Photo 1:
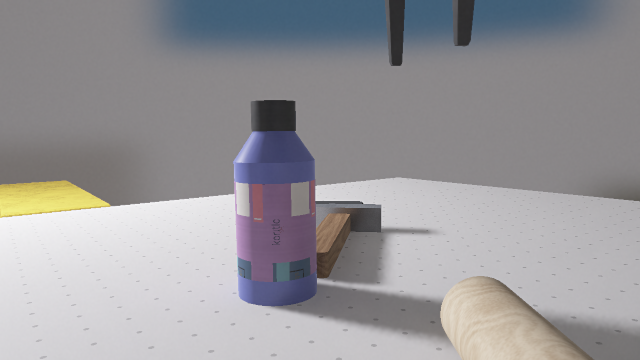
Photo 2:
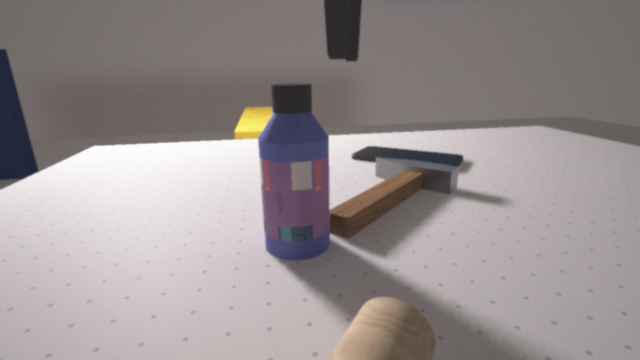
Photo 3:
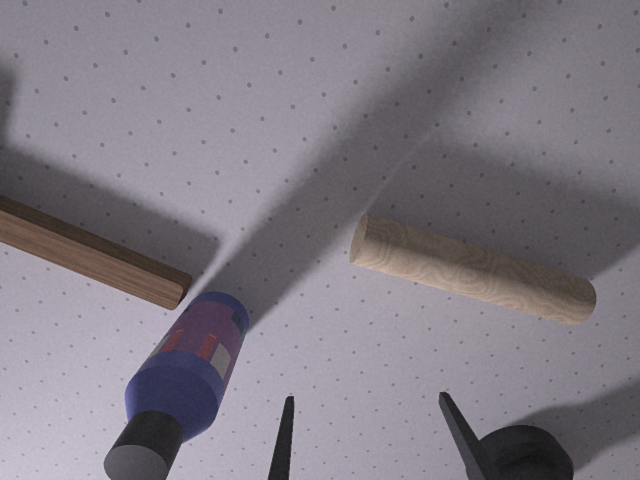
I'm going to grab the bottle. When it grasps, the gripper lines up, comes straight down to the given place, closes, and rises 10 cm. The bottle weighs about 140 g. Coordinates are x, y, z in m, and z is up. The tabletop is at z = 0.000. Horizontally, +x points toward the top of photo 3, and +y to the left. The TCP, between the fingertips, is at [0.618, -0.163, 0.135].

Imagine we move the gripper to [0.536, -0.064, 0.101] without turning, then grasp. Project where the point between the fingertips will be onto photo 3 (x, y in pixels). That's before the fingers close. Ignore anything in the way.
[165, 473]

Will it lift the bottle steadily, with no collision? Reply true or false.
false

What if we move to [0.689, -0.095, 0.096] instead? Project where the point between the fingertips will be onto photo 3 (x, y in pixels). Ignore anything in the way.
[193, 184]

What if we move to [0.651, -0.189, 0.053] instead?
[392, 241]

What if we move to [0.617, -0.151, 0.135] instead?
[332, 400]

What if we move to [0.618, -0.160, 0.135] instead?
[357, 399]
